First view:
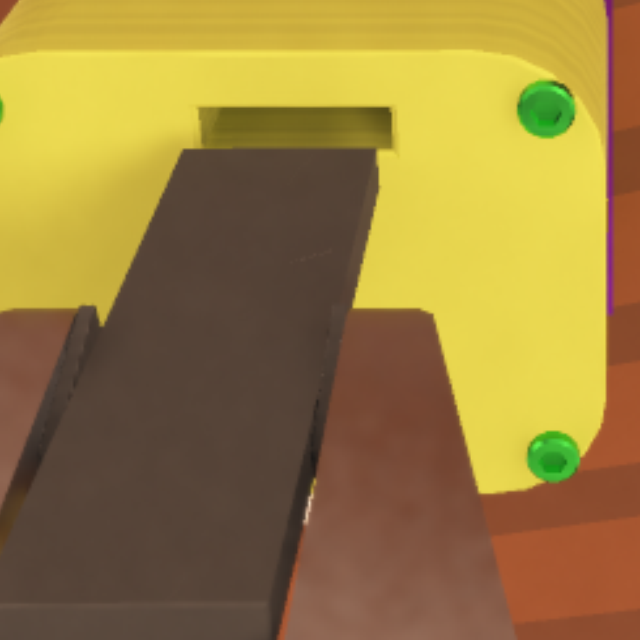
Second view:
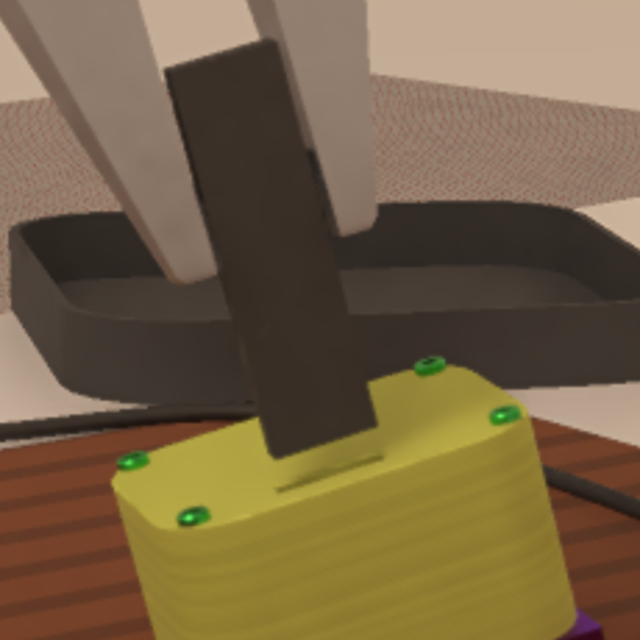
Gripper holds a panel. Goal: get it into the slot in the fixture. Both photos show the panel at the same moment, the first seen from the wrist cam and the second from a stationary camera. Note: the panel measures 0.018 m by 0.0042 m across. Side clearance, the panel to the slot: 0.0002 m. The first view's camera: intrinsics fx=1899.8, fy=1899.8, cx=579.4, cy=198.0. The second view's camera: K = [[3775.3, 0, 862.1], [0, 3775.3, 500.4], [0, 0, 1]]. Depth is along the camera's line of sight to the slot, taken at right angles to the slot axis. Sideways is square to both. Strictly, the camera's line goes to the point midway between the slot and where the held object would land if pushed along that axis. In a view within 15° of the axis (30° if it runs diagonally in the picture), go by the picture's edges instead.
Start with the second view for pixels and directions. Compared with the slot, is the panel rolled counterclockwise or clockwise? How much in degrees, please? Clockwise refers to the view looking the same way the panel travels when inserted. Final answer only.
0 degrees
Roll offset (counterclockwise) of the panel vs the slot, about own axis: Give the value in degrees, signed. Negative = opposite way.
0
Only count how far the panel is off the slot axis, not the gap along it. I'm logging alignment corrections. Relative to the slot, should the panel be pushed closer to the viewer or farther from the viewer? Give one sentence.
It should be pushed closer to the viewer.
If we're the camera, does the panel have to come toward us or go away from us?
toward us
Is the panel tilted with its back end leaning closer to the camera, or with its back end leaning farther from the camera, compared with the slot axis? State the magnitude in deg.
1 degree closer
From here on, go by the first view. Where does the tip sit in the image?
(281, 167)
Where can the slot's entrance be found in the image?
(295, 131)
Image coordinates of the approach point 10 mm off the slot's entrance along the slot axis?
(278, 179)
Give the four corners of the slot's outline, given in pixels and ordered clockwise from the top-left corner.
(196, 109), (390, 109), (392, 153), (201, 153)
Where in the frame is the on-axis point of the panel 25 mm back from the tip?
(236, 302)
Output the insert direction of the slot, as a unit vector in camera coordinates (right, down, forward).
[0.02, -0.46, 0.89]
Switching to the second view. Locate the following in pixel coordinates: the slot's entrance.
(330, 471)
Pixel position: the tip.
(323, 441)
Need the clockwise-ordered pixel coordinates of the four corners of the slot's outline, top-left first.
(273, 485), (378, 451), (386, 457), (280, 492)
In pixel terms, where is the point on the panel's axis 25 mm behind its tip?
(285, 297)
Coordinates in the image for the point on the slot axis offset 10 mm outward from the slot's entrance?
(315, 414)
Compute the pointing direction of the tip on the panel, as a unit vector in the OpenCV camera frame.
[0.20, 0.92, 0.34]
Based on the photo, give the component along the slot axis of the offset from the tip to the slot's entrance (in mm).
5
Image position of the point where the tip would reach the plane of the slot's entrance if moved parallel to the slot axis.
(331, 468)
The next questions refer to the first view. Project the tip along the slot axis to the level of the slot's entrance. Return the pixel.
(289, 144)
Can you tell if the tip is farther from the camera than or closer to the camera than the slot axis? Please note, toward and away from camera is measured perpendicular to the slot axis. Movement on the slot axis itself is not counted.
farther
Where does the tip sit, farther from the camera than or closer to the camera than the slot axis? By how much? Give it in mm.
2 mm farther
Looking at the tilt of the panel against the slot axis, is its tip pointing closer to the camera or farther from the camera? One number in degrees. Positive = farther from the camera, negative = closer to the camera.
1
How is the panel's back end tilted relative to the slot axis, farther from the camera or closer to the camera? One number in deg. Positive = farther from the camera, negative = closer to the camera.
-1
